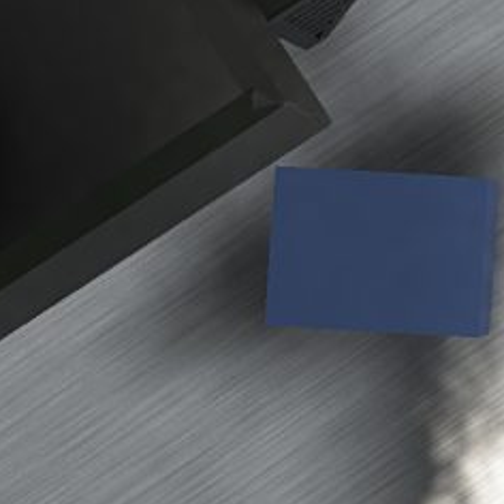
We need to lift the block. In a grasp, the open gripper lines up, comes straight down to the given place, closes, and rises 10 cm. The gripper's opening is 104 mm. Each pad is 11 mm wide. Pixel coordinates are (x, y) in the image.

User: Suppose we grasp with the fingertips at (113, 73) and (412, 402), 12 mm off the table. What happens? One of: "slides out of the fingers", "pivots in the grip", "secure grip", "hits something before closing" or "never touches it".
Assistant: slides out of the fingers
